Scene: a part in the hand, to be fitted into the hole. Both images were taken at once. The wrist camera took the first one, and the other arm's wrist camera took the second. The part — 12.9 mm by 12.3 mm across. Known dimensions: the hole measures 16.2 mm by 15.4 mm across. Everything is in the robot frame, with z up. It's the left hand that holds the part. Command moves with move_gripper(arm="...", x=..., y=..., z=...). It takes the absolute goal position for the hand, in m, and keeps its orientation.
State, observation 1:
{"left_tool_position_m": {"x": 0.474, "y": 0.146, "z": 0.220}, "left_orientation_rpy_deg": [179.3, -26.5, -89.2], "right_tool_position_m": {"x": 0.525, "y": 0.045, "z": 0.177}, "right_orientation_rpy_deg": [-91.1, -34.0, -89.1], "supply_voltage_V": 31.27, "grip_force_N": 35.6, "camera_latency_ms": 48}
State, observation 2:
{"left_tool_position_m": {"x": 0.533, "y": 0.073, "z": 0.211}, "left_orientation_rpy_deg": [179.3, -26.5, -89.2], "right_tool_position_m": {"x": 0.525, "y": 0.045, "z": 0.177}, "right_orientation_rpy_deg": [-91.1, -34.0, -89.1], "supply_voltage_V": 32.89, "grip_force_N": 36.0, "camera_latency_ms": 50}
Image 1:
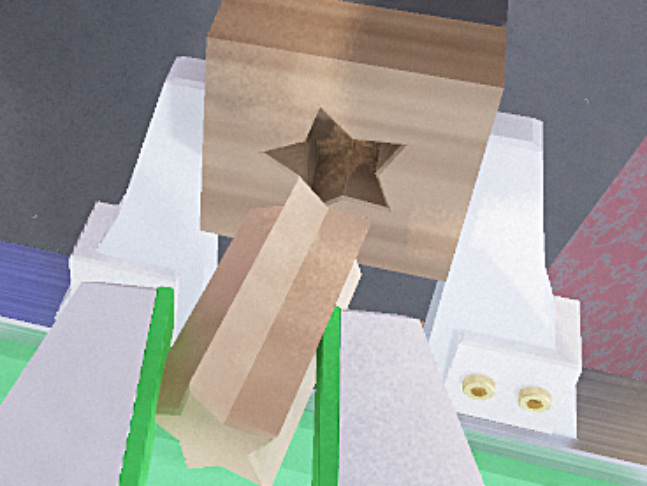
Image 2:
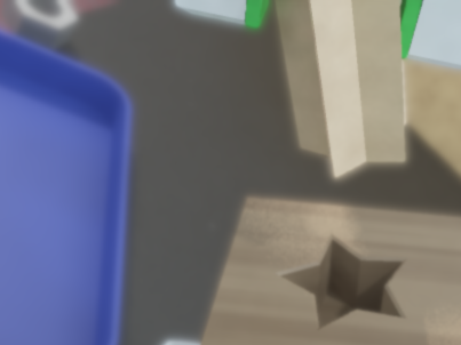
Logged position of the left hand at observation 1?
{"x": 0.474, "y": 0.146, "z": 0.220}

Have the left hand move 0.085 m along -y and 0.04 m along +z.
move_gripper(arm="left", x=0.533, y=-0.012, z=0.251)
